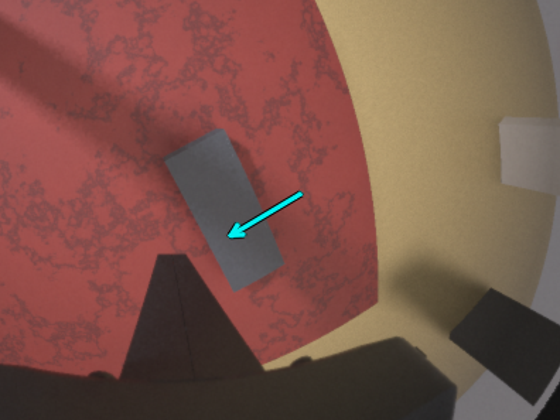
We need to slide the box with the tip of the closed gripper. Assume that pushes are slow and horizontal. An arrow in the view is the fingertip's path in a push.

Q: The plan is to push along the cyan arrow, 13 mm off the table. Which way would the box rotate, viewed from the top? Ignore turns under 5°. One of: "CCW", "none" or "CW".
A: CW
